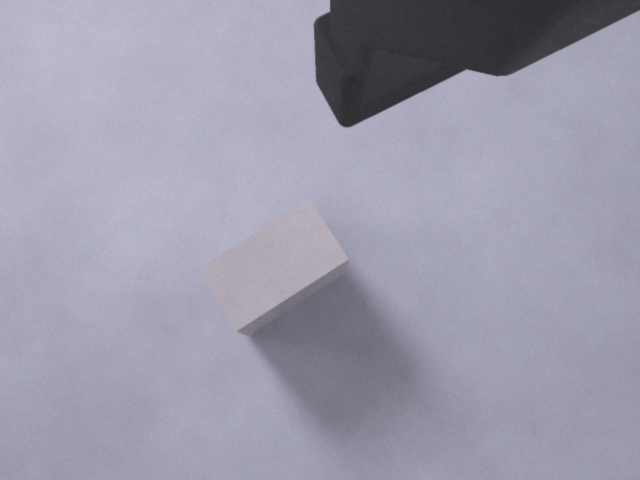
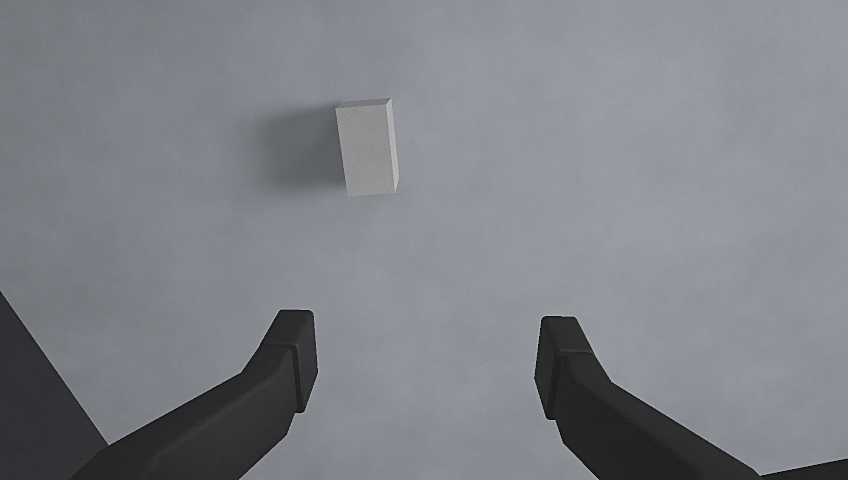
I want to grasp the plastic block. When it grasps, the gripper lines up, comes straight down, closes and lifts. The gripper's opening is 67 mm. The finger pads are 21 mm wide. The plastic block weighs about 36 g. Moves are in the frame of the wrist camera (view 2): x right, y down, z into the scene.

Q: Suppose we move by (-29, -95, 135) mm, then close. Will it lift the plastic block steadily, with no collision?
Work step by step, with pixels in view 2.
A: Open fingertips: (317, 130) and (432, 133)
Their height above the table: 3 mm
Way in: clear.
The fingers overlap it by 29 mm from their tips.
Width at the pads: 27 mm
Once gripped, the pads press on it head-on.
Weight: about 36 g
Center of mass: (369, 146), 5 mm horizontally from the middle of where it's gripped
The pads can hold that.
Answer: Yes.

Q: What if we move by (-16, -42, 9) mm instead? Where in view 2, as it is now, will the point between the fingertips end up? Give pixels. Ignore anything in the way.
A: (375, 208)

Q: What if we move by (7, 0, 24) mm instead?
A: (445, 331)
